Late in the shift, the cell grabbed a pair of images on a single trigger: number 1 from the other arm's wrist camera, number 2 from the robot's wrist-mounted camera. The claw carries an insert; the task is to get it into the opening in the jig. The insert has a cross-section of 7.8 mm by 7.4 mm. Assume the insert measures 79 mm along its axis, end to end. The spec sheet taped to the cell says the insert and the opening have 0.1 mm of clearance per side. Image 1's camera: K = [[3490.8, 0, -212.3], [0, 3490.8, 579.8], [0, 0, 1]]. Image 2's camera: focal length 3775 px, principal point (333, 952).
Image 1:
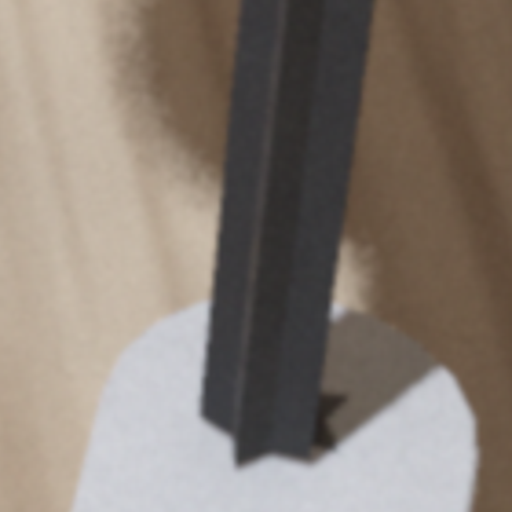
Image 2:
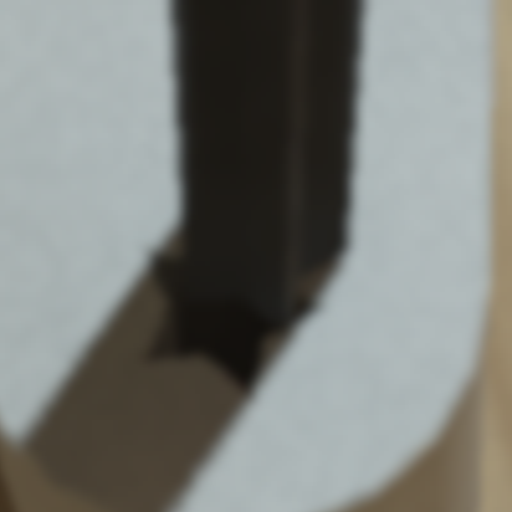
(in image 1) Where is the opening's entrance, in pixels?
(289, 412)
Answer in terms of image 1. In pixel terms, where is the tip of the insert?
(261, 430)
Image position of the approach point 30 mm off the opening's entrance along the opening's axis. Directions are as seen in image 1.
(359, 56)
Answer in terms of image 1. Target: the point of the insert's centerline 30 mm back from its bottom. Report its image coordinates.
(305, 71)
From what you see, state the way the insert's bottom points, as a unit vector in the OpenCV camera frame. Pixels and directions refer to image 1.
[0.02, 0.65, 0.76]
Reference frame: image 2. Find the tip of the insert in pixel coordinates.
(258, 256)
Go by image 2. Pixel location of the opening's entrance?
(223, 306)
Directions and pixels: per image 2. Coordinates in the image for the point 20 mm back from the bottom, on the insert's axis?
(258, 66)
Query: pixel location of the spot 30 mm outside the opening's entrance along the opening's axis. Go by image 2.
(181, 14)
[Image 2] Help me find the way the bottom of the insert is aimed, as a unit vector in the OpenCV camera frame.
[-0.02, 0.20, 0.98]
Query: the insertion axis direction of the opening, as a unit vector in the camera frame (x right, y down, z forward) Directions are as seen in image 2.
[0.02, 0.19, 0.98]
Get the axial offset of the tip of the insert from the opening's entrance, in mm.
0.3 mm
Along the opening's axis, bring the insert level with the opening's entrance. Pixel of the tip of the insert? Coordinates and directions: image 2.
(258, 258)
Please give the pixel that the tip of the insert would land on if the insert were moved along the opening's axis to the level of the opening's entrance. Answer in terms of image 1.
(261, 433)
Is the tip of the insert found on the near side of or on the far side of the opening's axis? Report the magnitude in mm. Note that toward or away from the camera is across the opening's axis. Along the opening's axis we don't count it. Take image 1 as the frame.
Near side, 2.3 mm
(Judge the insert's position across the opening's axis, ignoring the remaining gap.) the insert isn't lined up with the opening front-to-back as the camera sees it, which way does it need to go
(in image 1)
back, away from the camera
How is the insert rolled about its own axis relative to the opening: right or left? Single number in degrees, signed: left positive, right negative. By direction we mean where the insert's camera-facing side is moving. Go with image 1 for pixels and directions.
-1
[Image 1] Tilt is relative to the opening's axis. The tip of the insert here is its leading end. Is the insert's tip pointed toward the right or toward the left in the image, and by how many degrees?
Toward the right, 3°
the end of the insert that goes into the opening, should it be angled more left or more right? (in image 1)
left
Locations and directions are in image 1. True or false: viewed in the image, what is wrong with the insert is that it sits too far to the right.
False
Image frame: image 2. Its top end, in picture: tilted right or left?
right
